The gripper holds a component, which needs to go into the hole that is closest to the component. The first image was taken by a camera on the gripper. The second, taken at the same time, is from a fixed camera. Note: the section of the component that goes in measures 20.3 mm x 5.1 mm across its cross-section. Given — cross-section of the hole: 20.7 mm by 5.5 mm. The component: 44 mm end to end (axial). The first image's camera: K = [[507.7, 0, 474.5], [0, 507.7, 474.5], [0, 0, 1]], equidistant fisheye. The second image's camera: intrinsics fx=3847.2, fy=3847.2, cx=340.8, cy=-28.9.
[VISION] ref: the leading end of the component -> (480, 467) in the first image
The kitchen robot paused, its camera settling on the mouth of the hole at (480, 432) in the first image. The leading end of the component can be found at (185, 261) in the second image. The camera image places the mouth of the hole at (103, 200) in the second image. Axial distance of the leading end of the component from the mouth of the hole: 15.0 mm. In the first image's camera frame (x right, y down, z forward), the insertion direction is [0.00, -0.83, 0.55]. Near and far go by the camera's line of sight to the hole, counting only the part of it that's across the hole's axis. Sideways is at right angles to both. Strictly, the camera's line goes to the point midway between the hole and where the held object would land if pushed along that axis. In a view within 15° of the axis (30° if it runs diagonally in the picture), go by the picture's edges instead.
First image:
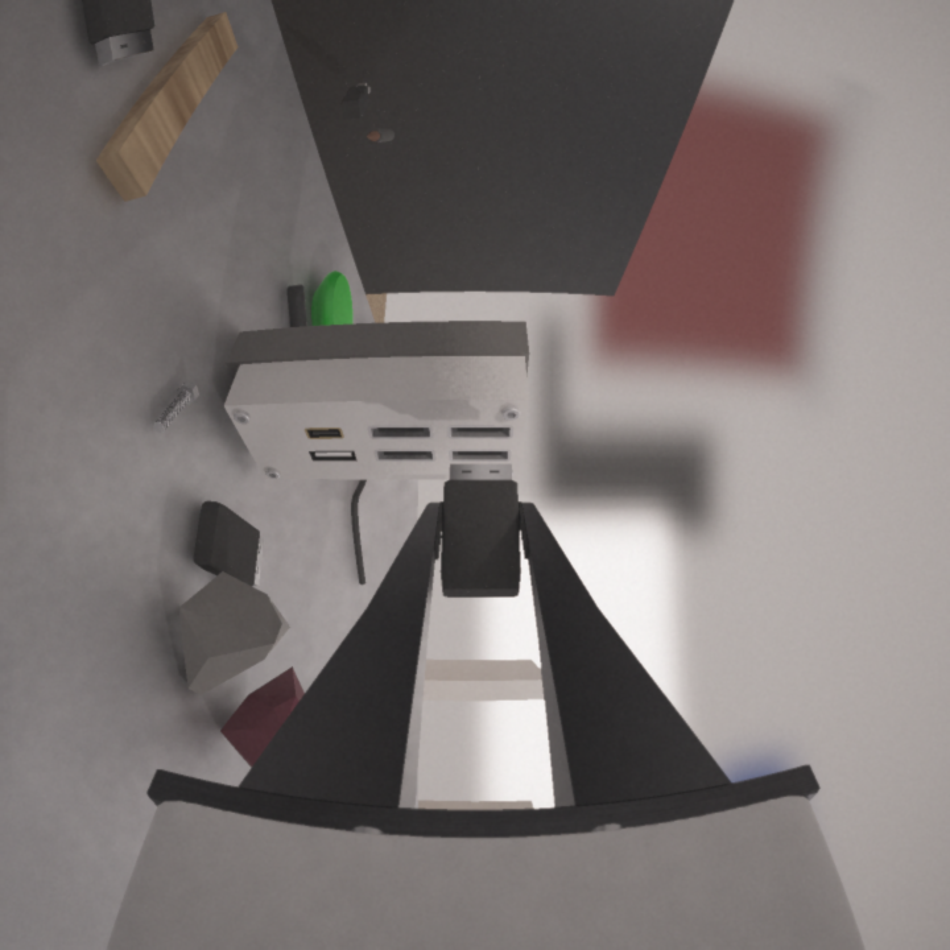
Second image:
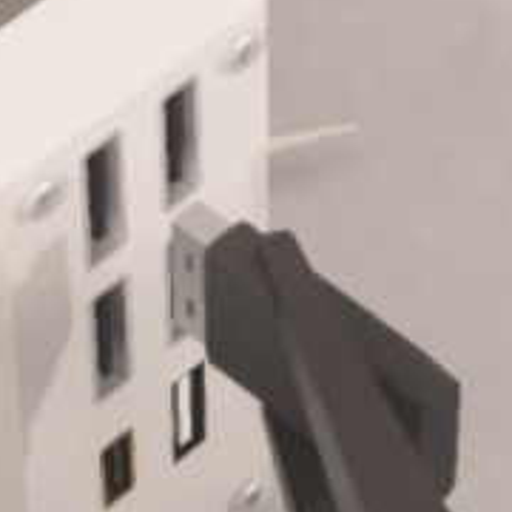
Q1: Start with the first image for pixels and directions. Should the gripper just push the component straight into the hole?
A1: Yes. It's lined up and straight, so guide it straight in.
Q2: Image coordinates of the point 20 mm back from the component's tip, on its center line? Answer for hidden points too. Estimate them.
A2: (480, 521)
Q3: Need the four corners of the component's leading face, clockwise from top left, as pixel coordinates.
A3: (449, 463), (511, 463), (510, 471), (450, 471)
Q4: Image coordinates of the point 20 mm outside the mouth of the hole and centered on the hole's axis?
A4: (480, 480)
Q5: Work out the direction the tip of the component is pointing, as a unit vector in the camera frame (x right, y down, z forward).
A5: [0.00, -0.83, 0.55]
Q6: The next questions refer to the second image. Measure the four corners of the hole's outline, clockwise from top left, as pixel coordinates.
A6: (85, 157), (116, 134), (121, 242), (91, 265)
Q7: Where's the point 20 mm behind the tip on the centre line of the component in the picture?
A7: (298, 345)
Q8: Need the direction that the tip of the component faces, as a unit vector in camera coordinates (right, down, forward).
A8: [-0.72, -0.49, 0.48]
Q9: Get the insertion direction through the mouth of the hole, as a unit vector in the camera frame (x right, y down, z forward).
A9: [-0.72, -0.49, 0.49]
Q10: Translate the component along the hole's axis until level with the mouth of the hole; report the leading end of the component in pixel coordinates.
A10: (103, 200)
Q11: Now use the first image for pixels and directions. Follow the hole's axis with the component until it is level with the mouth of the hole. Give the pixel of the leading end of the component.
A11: (480, 432)
